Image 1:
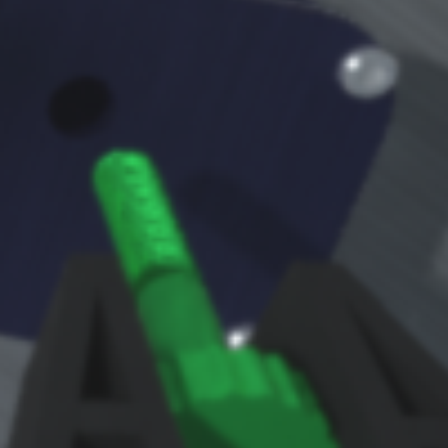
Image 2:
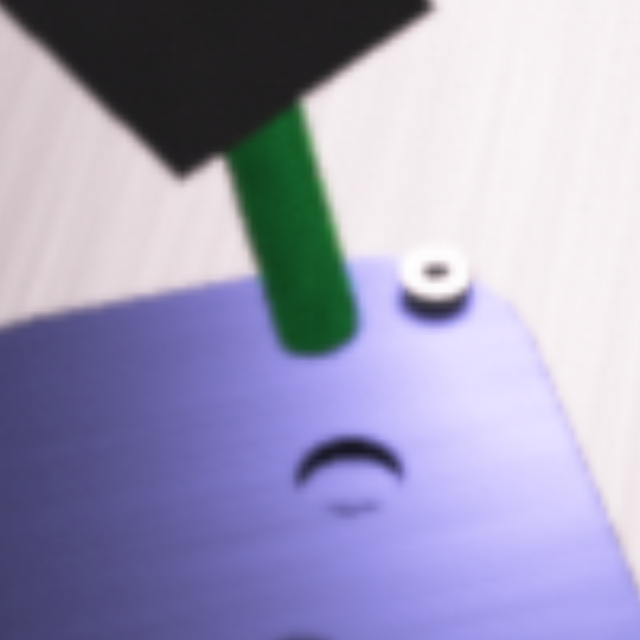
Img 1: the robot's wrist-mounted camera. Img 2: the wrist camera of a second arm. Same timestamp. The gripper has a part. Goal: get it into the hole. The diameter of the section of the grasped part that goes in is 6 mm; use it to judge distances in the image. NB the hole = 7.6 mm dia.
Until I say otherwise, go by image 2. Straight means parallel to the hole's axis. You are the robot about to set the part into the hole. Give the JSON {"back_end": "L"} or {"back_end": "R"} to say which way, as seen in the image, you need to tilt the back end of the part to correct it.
{"back_end": "R"}
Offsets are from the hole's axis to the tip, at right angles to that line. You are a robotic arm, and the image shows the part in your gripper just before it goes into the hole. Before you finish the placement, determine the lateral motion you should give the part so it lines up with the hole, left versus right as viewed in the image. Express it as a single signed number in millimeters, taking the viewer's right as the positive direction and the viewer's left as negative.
+1.5 mm
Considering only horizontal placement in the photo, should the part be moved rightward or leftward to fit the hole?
It should be moved rightward.
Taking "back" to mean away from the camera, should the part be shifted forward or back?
back
